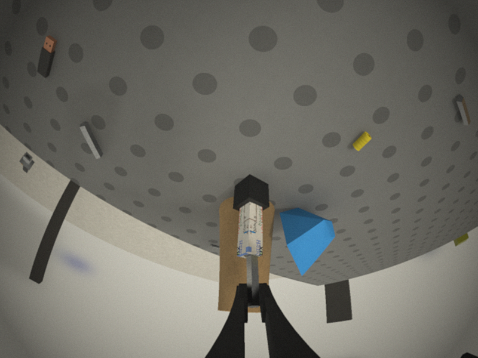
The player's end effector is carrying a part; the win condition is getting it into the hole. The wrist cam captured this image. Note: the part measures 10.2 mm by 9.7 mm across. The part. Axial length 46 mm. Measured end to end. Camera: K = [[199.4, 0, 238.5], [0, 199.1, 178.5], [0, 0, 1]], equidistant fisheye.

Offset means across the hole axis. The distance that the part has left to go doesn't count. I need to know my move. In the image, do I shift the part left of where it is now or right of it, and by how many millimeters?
Left of it, 2.7 mm
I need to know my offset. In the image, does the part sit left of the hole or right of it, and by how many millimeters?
Right of it, 2.7 mm
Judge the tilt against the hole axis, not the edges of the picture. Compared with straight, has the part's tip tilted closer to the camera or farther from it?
Farther from the camera.
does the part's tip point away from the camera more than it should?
yes
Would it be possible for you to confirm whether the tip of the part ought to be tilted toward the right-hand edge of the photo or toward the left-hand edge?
It ought to be tilted toward the right-hand edge.
